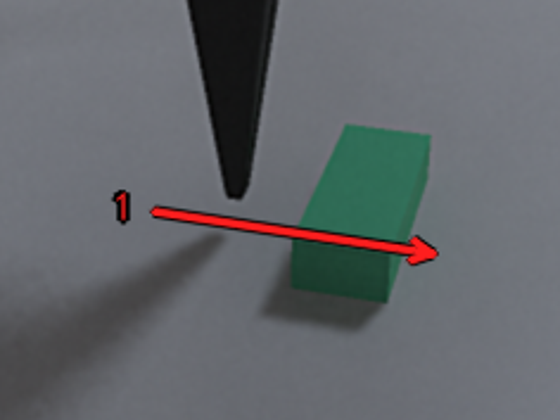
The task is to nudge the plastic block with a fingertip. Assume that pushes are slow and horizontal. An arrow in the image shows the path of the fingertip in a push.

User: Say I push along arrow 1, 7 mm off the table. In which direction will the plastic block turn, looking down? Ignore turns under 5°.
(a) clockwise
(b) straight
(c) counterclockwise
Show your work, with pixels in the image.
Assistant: The push goes from [155, 211] to [431, 253].
In the image, it goes mostly right.
The center of mass is at [365, 207].
The push's line passes below the center of mass.
Pushing right, below the center of mass, turns it counterclockwise.
Answer: c
